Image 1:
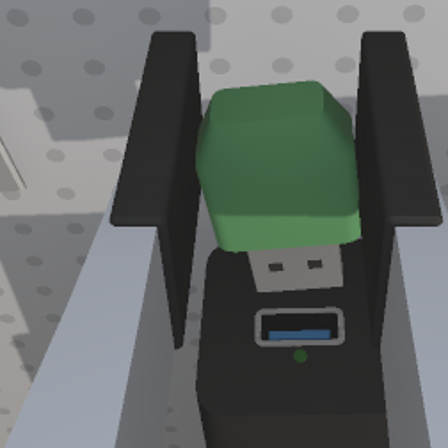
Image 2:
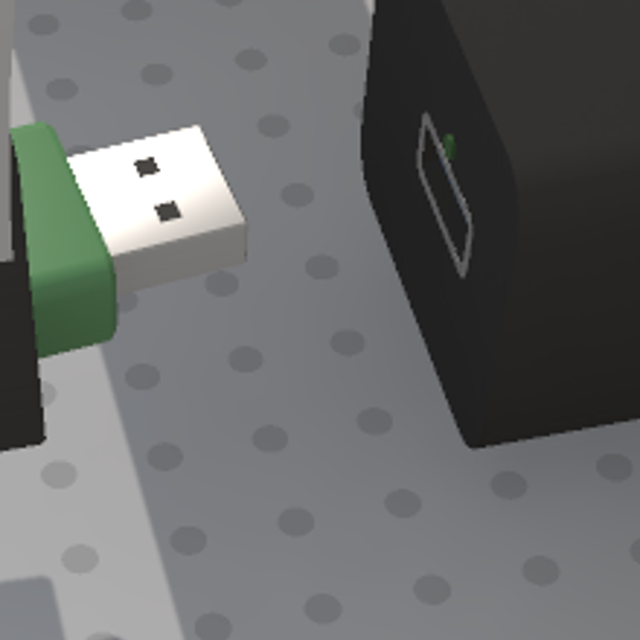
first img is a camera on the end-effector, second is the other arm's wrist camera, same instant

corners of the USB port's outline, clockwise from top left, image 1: (261, 314), (337, 312), (339, 339), (260, 340)
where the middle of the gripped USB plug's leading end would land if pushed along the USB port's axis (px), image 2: (449, 154)
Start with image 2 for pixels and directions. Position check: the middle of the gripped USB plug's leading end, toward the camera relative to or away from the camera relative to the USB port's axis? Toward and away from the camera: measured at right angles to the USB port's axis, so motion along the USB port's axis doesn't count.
toward
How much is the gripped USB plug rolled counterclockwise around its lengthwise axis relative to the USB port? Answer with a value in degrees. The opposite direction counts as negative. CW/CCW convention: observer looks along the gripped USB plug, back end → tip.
-0.2
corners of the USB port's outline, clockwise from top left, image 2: (426, 121), (469, 225), (462, 268), (420, 165)
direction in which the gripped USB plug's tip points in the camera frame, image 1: [0.12, 0.77, 0.63]
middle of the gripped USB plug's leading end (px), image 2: (223, 193)
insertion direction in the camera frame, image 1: [0.02, 0.77, 0.63]
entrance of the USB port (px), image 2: (444, 194)
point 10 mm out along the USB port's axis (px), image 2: (328, 215)
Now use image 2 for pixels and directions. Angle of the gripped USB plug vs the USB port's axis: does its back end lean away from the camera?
no
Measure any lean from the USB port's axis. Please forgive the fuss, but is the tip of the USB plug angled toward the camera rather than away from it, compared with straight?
No
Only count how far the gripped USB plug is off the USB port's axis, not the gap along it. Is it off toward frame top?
Yes
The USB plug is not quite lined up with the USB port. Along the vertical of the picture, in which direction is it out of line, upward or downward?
Upward
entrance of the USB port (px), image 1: (299, 326)
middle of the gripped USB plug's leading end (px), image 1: (300, 277)
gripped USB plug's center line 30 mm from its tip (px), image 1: (271, 124)
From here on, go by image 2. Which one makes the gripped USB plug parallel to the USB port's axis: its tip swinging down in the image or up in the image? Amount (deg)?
down, 4.0°
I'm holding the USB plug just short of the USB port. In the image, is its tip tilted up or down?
Up
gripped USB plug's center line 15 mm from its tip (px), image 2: (47, 237)
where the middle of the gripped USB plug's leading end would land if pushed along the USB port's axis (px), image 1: (301, 350)
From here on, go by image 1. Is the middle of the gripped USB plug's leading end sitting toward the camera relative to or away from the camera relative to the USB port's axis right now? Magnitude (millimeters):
toward, 4.2 mm
